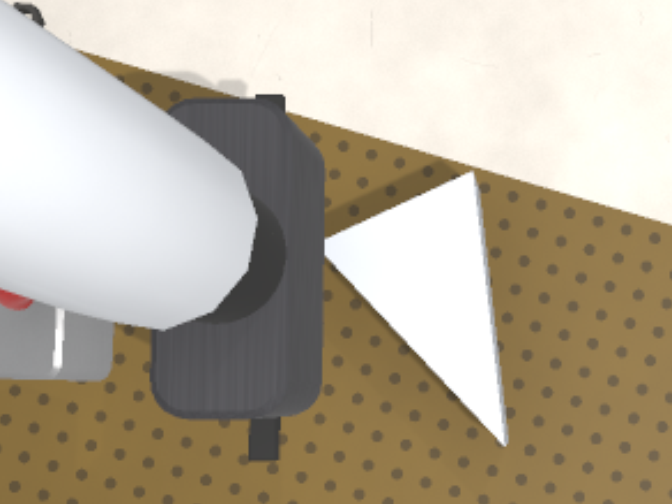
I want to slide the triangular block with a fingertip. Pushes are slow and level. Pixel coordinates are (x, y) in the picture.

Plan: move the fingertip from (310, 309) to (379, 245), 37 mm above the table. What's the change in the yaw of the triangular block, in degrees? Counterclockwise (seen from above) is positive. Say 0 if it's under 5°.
-28
